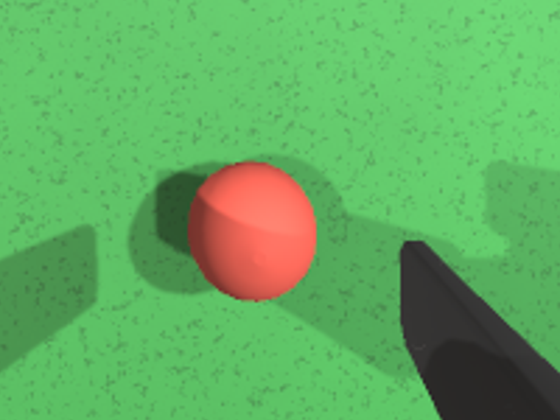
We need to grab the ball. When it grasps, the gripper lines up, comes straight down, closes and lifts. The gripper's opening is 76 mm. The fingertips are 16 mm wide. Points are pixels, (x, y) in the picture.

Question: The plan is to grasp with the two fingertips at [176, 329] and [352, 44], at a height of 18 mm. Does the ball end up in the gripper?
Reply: Yes
